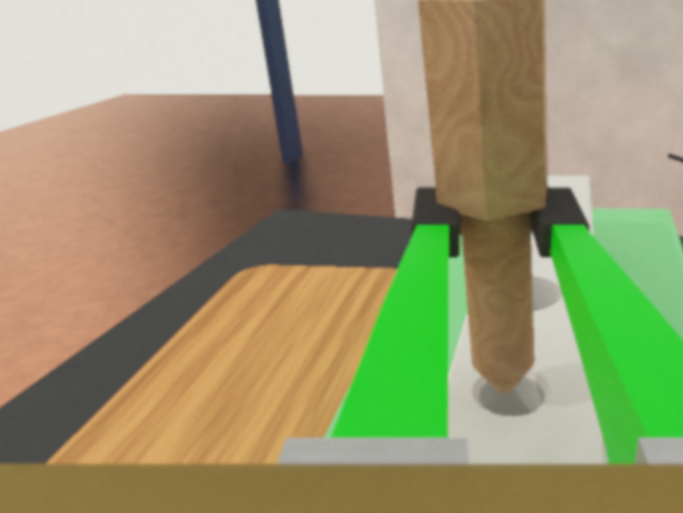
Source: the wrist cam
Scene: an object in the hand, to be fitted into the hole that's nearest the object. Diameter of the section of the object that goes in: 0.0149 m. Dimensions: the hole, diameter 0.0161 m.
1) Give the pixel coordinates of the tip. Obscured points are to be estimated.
(504, 388)

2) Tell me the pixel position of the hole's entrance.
(511, 390)

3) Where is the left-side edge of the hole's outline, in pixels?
(478, 390)

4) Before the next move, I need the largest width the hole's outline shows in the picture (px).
66 px

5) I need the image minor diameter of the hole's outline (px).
42 px

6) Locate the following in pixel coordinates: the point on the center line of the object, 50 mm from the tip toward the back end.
(494, 199)

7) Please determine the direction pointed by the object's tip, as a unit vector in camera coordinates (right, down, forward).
[0.08, 0.90, 0.42]

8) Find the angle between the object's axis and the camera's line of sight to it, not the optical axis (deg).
49.8 degrees

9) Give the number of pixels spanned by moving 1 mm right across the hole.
4.1

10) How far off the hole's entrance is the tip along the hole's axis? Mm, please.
1.9 mm

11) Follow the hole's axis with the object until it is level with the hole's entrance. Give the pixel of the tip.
(504, 395)

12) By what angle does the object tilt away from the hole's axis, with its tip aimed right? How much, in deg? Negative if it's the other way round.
0.9

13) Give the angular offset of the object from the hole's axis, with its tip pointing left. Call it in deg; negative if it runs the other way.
-0.9

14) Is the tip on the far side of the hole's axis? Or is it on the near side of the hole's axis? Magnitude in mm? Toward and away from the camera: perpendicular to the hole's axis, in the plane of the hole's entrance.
near side, 2.0 mm

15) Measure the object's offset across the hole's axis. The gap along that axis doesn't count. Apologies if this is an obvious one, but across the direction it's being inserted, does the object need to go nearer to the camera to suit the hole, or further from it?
further

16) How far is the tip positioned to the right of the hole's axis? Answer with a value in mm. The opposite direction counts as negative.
-1.6

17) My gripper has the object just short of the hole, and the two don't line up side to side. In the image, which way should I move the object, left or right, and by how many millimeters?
Right, 1.6 mm

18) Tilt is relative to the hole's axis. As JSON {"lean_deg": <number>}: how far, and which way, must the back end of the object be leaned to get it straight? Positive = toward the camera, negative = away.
{"lean_deg": -2.5}
